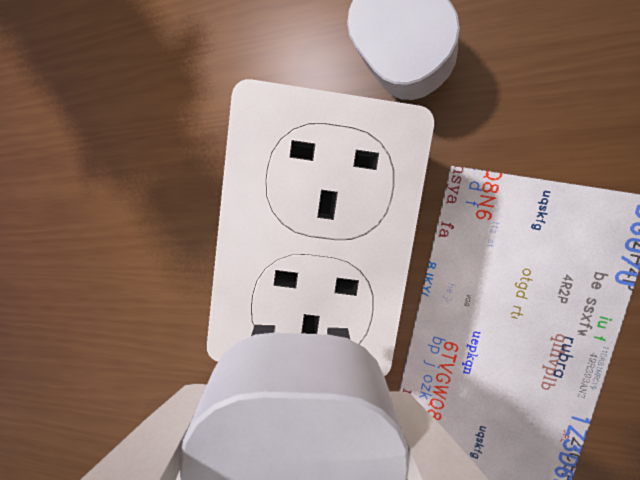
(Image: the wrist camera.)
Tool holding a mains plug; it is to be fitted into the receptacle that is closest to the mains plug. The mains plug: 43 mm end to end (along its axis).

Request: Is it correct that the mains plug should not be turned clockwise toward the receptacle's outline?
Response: No
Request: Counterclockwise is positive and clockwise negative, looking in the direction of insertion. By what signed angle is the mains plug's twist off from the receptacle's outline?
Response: +4.8°
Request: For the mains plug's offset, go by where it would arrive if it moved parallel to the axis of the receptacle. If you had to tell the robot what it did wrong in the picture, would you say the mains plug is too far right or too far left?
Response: I'd say it's too far left.
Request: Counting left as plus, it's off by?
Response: 4.7 mm
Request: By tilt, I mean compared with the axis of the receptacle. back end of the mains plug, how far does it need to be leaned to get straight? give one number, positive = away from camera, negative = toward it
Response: -4.1°
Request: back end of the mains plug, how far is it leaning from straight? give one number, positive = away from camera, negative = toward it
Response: +4.1°
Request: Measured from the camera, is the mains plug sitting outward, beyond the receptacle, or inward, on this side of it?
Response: Outward
